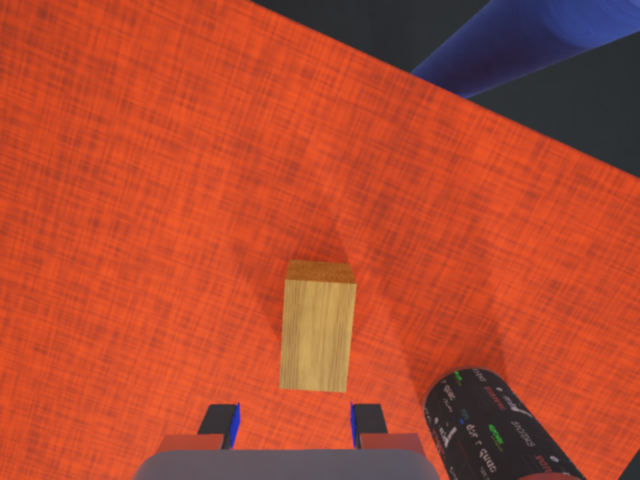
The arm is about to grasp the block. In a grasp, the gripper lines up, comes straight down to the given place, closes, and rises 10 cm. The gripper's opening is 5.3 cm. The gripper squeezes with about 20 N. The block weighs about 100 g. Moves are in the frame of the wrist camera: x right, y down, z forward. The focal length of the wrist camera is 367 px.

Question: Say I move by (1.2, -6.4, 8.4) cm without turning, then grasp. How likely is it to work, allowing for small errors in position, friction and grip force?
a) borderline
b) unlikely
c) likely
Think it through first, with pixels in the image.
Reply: Open fingertips: (282, 266) and (356, 266)
Their height above the table: 2.0 cm
Way in: clear.
The fingers overlap it by 2.7 cm from their tips.
Width at the pads: 4.5 cm
Once gripped, the pads press on it head-on.
Weight: about 100 g
Center of mass: (316, 322), 3.9 cm horizontally from the middle of where it's gripped
The pads can hold that.
Answer: c

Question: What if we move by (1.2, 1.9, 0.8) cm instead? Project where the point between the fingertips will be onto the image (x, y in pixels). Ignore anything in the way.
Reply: (319, 442)

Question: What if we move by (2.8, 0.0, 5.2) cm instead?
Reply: (345, 372)

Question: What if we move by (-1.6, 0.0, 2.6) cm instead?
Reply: (269, 389)
